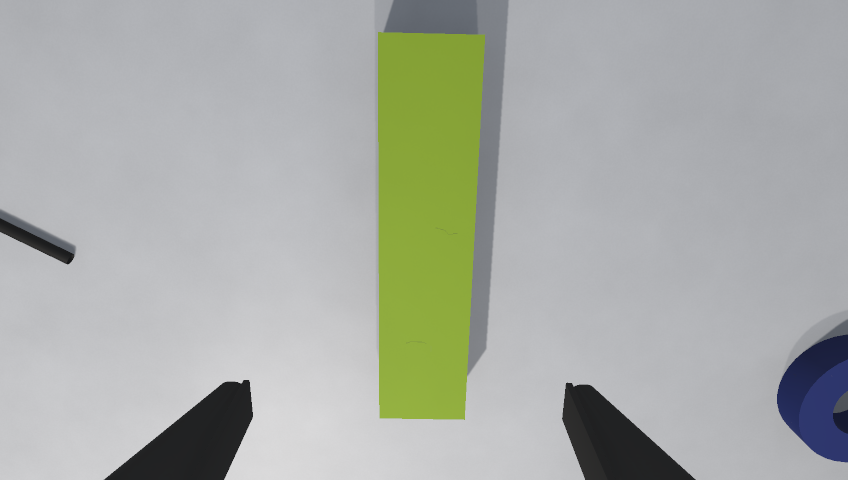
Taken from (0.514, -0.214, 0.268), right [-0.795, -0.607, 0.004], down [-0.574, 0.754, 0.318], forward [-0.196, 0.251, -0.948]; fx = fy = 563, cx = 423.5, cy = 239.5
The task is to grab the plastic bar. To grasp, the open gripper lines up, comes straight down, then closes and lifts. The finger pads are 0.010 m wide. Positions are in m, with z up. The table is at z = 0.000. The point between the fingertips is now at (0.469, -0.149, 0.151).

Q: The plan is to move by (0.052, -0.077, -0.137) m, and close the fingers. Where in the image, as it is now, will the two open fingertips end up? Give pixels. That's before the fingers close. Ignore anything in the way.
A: (338, 15) and (517, 18)

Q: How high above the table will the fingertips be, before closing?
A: 0.014 m

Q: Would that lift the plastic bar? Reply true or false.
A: false

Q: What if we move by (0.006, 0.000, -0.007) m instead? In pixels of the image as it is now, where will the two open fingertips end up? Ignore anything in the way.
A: (239, 368) and (538, 371)

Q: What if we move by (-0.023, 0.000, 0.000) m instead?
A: (329, 445) and (631, 447)

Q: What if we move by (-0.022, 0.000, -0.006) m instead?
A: (331, 427) and (620, 429)

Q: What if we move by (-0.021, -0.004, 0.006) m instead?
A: (330, 446) and (648, 448)

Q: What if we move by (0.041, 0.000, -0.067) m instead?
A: (204, 218) and (425, 220)

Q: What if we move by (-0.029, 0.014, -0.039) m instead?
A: (340, 404) and (572, 406)
